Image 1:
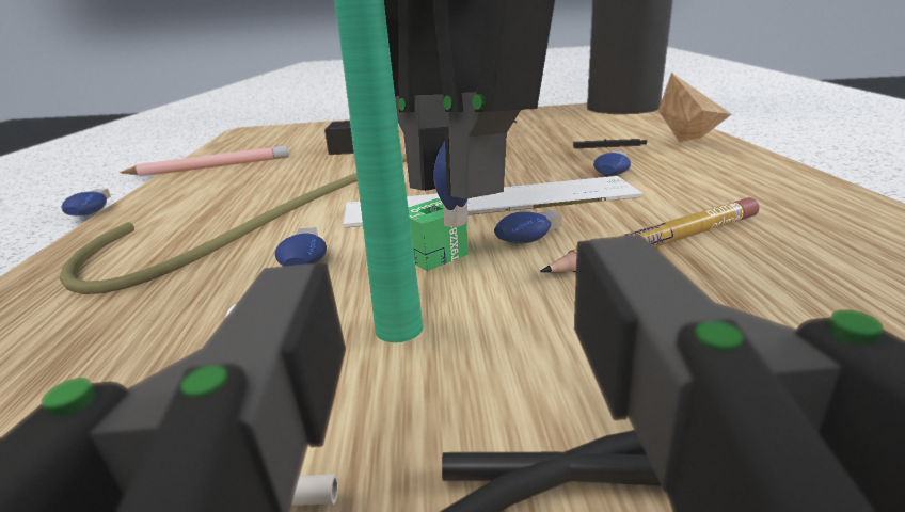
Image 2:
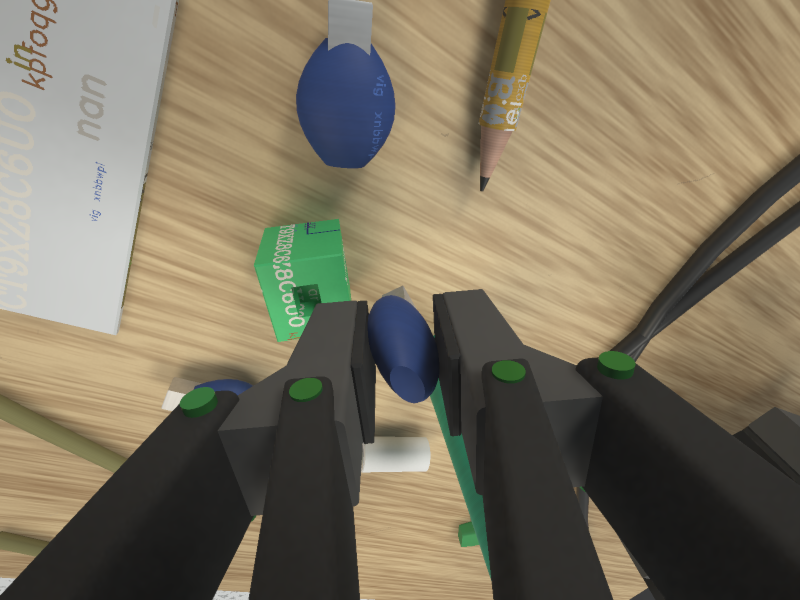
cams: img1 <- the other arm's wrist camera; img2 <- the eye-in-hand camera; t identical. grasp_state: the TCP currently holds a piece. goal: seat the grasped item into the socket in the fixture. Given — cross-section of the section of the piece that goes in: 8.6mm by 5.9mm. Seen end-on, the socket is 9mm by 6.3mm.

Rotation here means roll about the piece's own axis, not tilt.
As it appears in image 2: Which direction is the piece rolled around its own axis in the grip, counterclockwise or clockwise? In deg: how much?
22.6° counterclockwise

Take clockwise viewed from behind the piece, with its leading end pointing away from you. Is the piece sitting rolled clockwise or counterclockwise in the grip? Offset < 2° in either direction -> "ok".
Counterclockwise
